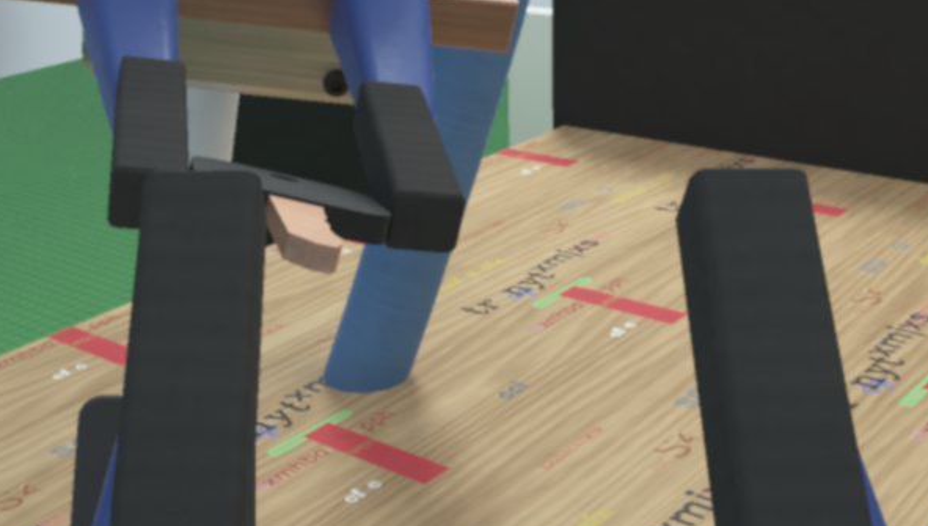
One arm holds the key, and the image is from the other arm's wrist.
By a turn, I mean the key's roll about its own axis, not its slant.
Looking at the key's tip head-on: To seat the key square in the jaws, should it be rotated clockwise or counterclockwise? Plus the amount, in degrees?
Counterclockwise, 8 deg
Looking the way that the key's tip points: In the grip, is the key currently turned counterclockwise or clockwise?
Counterclockwise
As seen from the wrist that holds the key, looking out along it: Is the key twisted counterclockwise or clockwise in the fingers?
Counterclockwise
